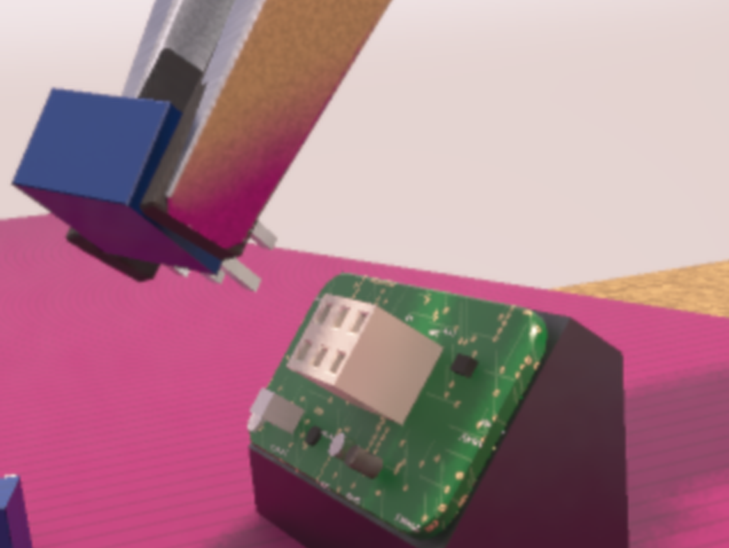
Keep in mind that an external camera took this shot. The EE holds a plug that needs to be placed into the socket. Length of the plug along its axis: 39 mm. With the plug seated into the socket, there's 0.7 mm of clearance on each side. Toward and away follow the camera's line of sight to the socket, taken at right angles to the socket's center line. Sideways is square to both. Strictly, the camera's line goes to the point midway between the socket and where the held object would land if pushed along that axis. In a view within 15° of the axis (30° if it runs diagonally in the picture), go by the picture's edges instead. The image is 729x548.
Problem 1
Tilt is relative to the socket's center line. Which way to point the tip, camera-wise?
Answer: Toward the camera.

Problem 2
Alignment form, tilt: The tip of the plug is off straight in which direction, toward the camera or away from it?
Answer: The tip is off straight by 30° away from the camera.

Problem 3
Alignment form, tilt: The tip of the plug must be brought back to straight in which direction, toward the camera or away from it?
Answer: The tip must be brought back 30° toward the camera.

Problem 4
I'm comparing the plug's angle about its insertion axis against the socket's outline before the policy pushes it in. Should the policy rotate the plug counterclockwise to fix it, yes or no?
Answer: No.

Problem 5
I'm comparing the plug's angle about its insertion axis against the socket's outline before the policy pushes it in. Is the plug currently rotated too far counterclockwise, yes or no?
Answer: Yes.

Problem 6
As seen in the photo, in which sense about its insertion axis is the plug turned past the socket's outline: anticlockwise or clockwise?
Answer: anticlockwise

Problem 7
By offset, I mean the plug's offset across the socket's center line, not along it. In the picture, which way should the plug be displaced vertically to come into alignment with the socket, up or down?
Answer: Down

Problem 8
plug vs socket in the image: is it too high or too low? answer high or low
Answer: high

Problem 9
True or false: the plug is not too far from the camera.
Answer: False

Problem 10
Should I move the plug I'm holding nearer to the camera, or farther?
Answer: I should move it nearer.
